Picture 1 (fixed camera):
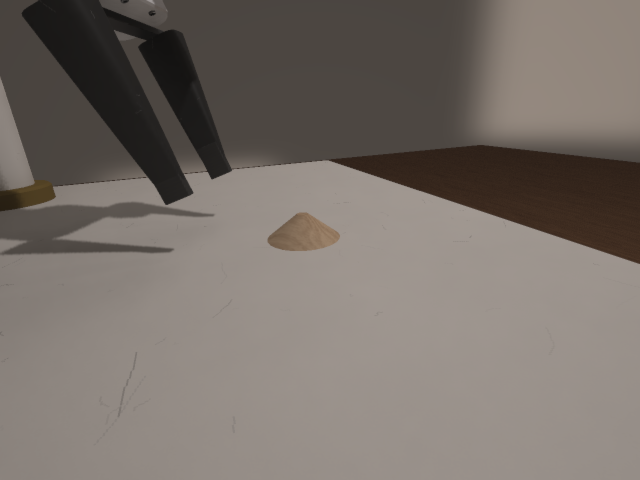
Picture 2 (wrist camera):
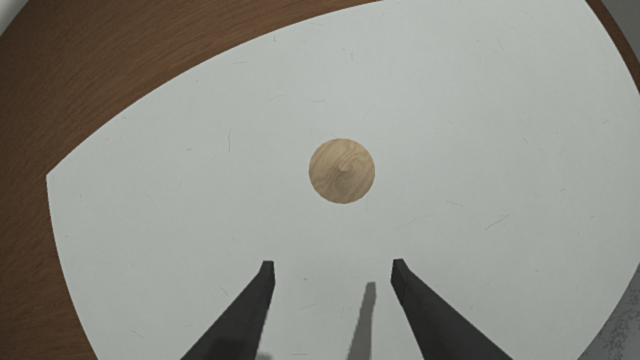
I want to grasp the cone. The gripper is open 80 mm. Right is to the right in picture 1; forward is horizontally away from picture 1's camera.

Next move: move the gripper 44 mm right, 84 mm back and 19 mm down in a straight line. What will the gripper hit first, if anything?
Nothing
